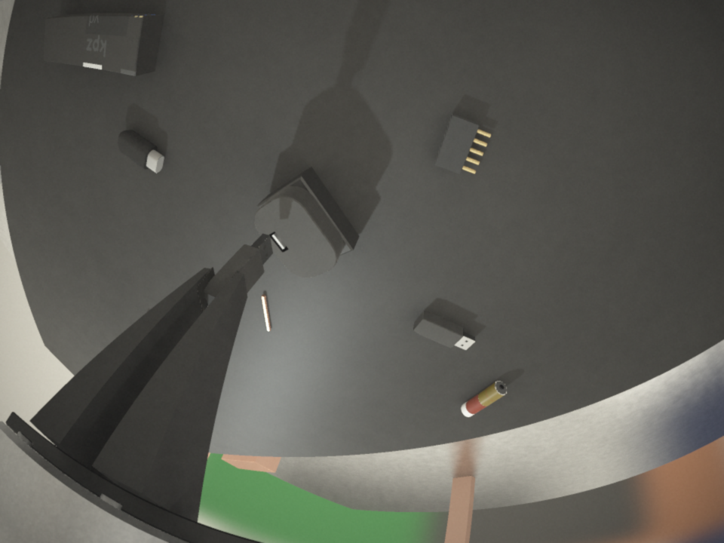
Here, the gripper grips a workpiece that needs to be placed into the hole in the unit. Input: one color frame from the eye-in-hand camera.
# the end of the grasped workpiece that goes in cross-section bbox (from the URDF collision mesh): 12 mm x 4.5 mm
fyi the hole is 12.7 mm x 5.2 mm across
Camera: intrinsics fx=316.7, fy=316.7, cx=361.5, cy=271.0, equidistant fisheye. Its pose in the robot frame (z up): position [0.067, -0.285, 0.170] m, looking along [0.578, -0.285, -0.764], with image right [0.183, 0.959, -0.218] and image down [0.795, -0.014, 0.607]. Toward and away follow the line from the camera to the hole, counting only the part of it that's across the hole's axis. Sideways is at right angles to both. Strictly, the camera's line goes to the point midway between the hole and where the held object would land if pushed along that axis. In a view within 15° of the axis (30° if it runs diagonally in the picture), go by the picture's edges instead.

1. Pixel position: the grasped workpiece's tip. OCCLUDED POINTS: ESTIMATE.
(268, 243)
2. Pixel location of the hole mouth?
(278, 242)
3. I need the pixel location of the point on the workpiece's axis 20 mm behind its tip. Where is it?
(245, 268)
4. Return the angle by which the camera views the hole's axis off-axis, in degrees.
43°
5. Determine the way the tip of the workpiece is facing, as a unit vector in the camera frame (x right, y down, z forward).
[0.36, -0.65, 0.67]
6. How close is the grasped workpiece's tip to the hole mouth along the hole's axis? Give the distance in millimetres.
9.5 mm
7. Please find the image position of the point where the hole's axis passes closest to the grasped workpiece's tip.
(271, 252)
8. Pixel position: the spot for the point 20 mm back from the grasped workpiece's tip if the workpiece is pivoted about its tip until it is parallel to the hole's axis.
(249, 266)
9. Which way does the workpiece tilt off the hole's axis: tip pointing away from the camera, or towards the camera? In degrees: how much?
Towards, 10°
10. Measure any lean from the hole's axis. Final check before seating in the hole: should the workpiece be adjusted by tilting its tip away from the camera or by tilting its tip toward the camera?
It should be adjusted by tilting its tip 10° away from the camera.
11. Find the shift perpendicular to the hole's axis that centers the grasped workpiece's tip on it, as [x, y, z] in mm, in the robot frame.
[5.4, -0.4, 0.0]
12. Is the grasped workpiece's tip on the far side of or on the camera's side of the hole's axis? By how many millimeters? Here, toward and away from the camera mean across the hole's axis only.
Camera's side, 3.7 mm
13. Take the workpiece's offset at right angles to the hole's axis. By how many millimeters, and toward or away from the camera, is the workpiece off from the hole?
3.7 mm toward the camera.
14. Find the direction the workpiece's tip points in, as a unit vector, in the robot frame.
[-0.06, 0.17, -0.98]
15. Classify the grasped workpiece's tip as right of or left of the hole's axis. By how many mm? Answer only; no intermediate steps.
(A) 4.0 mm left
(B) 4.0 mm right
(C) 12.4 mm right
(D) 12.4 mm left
A
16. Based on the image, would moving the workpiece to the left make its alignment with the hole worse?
Yes
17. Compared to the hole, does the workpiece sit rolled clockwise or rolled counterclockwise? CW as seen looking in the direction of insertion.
Clockwise
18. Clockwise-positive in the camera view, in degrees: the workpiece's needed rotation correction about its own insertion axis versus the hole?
-37°
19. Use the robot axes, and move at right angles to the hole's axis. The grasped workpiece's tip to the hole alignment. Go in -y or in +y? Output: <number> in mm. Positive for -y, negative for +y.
0.4
